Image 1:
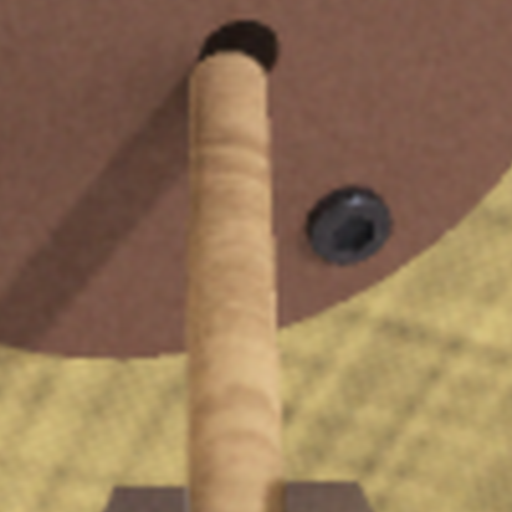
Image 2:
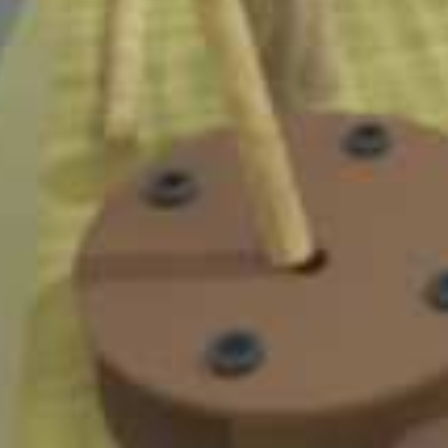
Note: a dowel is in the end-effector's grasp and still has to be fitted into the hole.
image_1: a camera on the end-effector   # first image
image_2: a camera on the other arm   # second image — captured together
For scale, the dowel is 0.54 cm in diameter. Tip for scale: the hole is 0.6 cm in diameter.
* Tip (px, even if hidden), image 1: (227, 79)
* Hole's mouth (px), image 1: (238, 55)
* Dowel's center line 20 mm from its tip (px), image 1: (230, 256)
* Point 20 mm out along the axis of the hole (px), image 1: (324, 219)
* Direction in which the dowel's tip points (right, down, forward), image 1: [-0.07, -0.79, 0.61]
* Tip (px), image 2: (292, 257)
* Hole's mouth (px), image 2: (306, 260)
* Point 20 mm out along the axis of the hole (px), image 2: (291, 136)
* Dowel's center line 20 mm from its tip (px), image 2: (251, 120)
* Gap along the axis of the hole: 0.7 mm
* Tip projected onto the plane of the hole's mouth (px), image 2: (293, 261)
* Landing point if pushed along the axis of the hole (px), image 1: (225, 74)

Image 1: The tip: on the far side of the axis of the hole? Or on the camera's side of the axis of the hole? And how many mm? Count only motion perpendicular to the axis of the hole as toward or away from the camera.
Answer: 1.0 mm to the far side

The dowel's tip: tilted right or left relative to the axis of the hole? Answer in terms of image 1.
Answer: Right

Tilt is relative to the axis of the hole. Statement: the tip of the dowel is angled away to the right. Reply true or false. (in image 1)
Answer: true

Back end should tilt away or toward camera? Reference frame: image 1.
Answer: away

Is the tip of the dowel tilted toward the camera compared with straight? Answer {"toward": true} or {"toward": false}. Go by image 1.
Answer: {"toward": false}

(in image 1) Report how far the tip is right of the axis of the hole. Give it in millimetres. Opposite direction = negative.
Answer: -1.5
